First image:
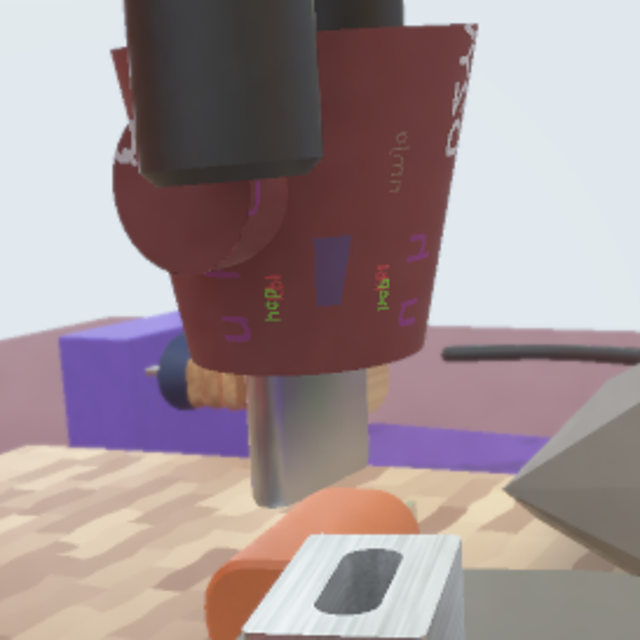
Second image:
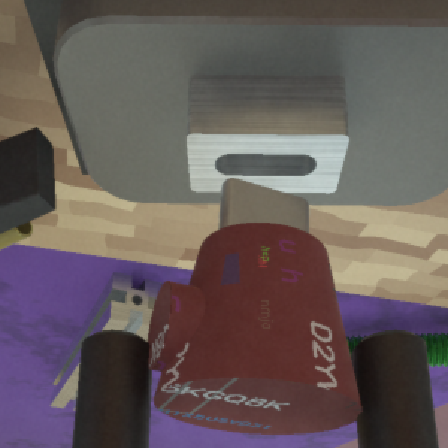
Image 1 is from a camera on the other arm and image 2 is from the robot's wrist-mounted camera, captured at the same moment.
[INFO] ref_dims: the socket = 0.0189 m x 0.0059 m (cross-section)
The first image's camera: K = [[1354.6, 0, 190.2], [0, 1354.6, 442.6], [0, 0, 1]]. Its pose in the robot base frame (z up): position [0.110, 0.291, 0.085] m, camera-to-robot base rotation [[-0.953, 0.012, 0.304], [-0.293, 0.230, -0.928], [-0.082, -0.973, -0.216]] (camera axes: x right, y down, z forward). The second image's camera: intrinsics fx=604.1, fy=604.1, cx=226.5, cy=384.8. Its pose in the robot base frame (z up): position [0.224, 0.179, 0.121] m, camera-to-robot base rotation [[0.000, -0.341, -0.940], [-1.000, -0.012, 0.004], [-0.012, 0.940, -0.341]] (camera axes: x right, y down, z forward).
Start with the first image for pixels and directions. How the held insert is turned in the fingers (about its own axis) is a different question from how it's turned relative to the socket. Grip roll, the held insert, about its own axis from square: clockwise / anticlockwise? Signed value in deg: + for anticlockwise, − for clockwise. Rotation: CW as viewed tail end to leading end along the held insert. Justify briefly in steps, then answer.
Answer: Across its leading end, its midline runs from (297, 481) to (329, 485)
Square in the fingers, that would run from (295, 482) to (331, 483)
So it's rolled about 21° clockwise
=> -21

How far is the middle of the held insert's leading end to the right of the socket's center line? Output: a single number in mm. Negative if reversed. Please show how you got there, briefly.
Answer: Leading end at (313, 483), socket at (360, 579)
Gap along the axis ≈ 9.3 mm
Pushed straight in, it lands at (319, 579)
Its miss has a component of 41.1 px to the left
Scale that way ≈ 10.83 px/mm
Offset = 41.1 / 10.83 = 3.8 mm
=> -3.8

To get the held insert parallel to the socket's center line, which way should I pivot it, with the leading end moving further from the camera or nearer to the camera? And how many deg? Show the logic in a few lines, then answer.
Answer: Leading end at (313, 483)
20 mm back along its center line: (303, 266)
If it were straight, that would be at (299, 265)
The difference has a component of 1.0 px nearer to the camera
At about 1.09 px/mm, that's 1.0 / 1.09 = 0.9 mm
Its tail end leans asin(0.9 / 20) = 3° that way, so its leading end points further from the camera
=> 3° nearer

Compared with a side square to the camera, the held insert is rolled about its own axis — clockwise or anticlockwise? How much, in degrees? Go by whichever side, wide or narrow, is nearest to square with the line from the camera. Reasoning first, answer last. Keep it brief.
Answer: Across its leading end, its midline runs from (297, 481) to (329, 485)
Square to the camera, that would run from (294, 484) to (331, 482)
So it's rolled about 34° clockwise
=> 34° clockwise

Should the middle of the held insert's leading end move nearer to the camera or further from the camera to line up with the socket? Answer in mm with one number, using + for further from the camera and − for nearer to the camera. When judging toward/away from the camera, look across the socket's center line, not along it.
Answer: -0.6

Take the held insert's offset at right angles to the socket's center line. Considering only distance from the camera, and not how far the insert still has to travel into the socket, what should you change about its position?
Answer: Move it closer to the camera

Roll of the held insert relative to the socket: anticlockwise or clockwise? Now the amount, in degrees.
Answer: 21° clockwise

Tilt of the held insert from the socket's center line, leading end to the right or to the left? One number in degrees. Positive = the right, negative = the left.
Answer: -1
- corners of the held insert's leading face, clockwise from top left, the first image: (249, 504), (342, 459), (372, 463), (281, 509)
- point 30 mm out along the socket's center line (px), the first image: (341, 254)
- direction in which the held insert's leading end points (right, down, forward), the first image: [0.07, 0.96, 0.26]
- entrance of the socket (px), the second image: (265, 165)
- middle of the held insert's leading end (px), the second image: (266, 193)
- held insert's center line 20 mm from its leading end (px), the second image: (262, 297)
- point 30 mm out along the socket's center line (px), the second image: (267, 310)
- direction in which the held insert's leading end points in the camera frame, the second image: [0.05, -0.95, 0.31]
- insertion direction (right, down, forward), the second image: [0.01, -0.94, 0.34]
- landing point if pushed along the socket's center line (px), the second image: (265, 150)
